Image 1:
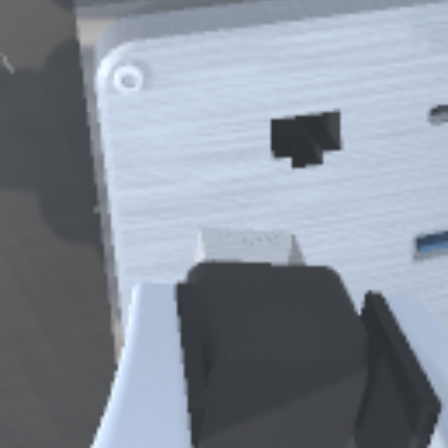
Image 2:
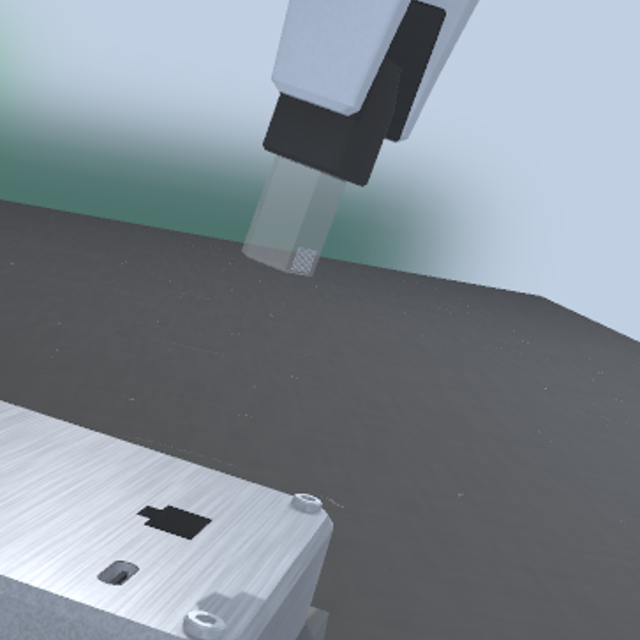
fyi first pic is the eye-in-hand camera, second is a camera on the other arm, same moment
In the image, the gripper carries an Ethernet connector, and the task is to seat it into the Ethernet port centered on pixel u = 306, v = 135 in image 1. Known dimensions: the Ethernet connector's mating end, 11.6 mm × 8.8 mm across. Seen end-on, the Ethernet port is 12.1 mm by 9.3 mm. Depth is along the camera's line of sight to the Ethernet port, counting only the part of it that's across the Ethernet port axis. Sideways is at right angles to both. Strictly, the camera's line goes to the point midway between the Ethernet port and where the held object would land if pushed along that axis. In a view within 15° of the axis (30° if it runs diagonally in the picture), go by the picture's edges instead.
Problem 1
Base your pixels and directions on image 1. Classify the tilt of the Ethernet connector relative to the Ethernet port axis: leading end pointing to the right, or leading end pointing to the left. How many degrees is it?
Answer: 1° right

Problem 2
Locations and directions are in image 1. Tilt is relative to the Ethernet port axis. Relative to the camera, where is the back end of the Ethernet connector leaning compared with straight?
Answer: Toward the camera

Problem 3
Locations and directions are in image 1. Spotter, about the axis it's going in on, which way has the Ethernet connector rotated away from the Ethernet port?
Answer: Clockwise

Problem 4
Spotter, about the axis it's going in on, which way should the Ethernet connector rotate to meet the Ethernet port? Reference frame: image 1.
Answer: Counterclockwise
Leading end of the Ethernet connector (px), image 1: (242, 253)
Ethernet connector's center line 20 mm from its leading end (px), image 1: (264, 337)
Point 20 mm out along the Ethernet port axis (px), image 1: (339, 185)
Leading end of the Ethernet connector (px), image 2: (279, 266)
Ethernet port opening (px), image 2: (179, 522)
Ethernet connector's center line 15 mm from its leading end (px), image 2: (314, 168)
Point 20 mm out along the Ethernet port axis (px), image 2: (214, 389)
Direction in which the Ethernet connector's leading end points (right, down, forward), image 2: [-0.34, 0.91, 0.23]
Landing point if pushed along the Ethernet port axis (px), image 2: (216, 498)
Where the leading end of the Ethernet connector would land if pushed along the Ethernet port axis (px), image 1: (205, 142)
